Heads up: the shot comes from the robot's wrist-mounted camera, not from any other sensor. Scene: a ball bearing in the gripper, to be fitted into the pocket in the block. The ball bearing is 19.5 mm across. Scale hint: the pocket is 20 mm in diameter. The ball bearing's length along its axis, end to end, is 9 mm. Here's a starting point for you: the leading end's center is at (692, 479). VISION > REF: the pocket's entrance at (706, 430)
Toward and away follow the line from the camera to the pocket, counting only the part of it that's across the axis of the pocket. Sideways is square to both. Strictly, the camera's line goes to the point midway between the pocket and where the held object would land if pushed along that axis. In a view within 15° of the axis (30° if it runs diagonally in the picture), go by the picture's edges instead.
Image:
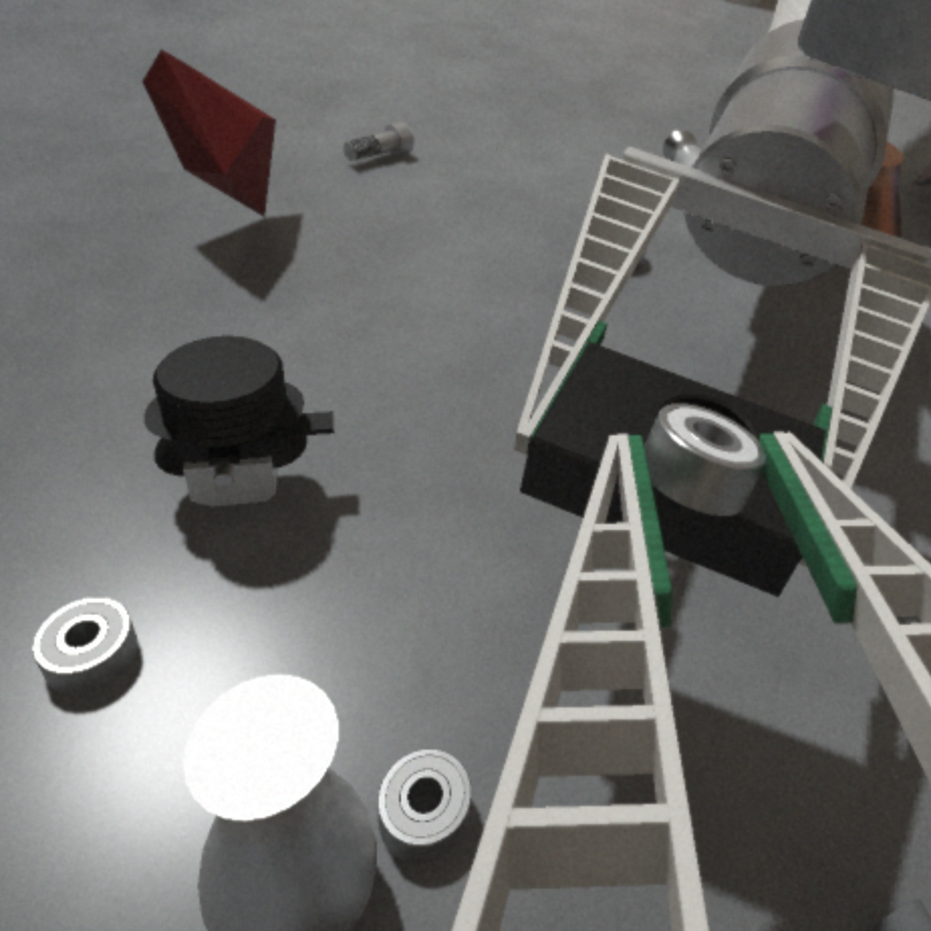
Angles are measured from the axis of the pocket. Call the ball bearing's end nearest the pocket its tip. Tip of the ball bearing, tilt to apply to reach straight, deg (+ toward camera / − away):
-20°

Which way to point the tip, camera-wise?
Away from the camera.

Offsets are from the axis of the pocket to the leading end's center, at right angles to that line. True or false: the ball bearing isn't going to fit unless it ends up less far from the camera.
False

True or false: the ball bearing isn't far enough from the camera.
True

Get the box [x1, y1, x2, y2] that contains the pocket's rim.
[658, 396, 754, 468]

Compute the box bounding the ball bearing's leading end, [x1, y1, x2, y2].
[639, 447, 744, 515]

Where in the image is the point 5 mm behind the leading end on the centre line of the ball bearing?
(703, 455)

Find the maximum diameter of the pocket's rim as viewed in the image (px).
100 px

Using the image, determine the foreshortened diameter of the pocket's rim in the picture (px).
66 px

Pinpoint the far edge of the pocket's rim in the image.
(718, 401)

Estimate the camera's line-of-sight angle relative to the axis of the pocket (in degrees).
48°

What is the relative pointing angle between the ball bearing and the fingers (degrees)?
87°

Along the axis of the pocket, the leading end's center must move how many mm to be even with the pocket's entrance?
11 mm

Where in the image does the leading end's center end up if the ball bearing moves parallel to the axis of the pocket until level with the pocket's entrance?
(676, 518)

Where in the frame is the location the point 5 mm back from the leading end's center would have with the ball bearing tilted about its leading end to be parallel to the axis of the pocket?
(700, 459)
